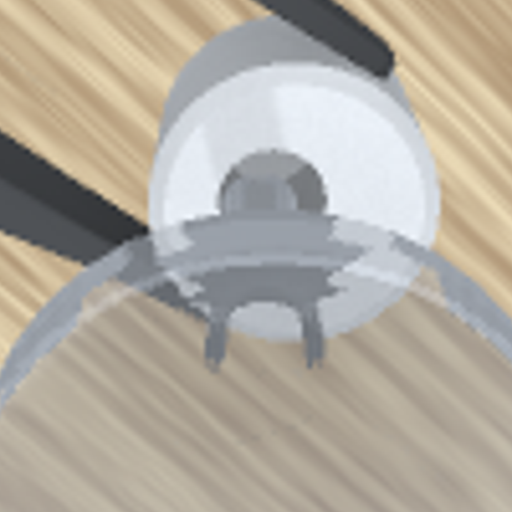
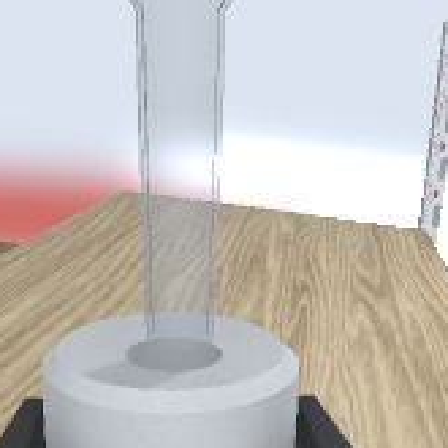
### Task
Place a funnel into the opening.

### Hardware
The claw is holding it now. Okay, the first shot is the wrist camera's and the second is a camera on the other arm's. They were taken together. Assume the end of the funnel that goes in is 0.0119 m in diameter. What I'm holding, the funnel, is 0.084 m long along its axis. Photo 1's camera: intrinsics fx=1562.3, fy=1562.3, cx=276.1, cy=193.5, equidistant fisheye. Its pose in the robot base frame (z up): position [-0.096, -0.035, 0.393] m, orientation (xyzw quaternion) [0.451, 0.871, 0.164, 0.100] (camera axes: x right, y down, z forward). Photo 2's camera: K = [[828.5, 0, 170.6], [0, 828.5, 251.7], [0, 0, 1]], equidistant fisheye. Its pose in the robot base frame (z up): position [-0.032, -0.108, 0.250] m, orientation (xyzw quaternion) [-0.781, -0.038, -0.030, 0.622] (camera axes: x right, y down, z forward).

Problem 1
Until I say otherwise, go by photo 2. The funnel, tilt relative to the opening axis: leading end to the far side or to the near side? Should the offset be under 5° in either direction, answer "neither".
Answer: neither
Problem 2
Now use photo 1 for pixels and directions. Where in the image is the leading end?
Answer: (259, 209)
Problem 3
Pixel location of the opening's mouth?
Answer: (272, 202)
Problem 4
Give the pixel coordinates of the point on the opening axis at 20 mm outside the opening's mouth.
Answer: (275, 255)
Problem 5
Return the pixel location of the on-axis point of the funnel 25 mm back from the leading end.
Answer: (262, 279)
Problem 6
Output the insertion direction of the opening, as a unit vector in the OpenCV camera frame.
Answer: [-0.02, -0.30, 0.95]
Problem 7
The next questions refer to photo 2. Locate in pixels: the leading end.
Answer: (180, 337)
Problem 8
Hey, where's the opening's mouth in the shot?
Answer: (173, 353)
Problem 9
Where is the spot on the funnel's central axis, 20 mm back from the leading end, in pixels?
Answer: (180, 196)
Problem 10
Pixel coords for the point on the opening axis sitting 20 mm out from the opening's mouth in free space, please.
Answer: (173, 215)
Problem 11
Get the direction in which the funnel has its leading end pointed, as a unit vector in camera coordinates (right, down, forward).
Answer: [0.00, 0.97, 0.23]
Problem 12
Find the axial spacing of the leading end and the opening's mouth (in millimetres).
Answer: 2.9
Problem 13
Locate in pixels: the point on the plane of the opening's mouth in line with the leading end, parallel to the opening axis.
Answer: (180, 357)
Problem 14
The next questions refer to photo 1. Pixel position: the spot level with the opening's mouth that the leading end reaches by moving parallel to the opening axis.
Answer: (259, 201)
